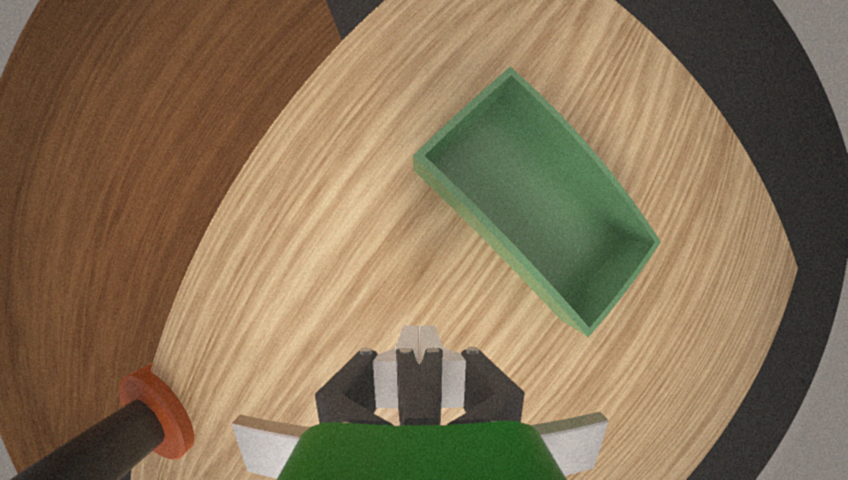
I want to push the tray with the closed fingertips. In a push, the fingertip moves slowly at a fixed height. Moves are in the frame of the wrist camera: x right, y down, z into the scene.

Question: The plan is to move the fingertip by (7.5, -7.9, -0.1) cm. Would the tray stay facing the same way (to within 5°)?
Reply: Yes

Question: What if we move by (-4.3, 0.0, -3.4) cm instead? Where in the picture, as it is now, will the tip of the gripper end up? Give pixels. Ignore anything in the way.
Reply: (317, 365)

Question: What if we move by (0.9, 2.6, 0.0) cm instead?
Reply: (437, 389)

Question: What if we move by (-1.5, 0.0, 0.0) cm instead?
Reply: (389, 344)

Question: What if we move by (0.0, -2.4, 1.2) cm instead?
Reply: (419, 294)
